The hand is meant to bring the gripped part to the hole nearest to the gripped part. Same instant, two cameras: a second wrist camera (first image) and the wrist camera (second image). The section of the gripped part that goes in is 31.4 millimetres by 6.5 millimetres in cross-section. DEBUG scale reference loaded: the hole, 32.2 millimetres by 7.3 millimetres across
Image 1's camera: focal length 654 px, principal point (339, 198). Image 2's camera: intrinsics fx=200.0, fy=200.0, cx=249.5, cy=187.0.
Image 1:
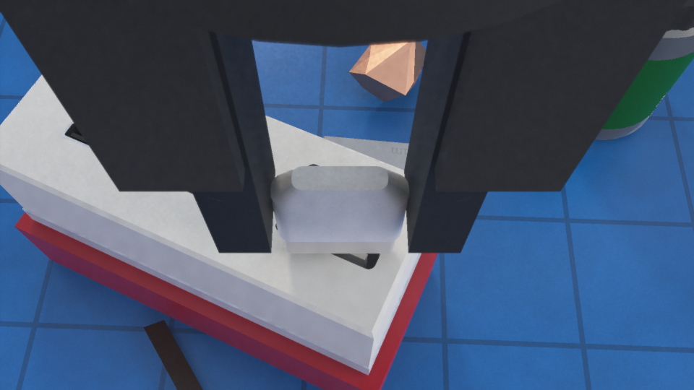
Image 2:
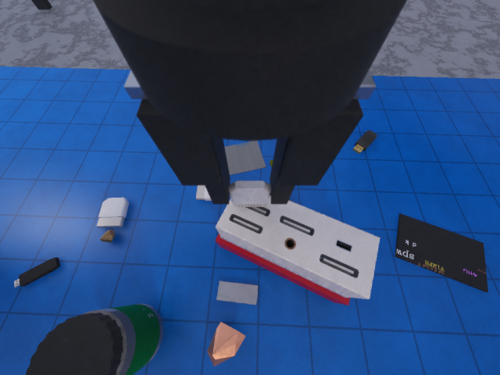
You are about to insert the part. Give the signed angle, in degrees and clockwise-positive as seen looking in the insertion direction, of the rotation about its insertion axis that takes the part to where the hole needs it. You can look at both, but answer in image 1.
+24.8°
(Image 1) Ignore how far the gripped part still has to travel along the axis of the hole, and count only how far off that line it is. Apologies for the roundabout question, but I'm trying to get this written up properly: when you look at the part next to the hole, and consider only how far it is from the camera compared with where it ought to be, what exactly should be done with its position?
Move it farther from the camera
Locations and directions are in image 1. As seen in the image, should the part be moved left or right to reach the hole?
Left
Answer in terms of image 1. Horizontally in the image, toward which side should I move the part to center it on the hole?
The left.
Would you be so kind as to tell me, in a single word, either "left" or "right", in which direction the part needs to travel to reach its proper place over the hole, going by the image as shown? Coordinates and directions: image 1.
left
